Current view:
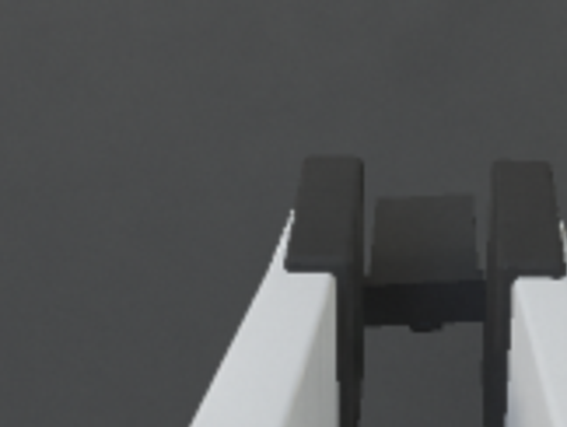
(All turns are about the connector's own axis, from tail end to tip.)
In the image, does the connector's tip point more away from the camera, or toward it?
Away
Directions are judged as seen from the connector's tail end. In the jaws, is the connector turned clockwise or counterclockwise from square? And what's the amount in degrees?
5.0 degrees counterclockwise
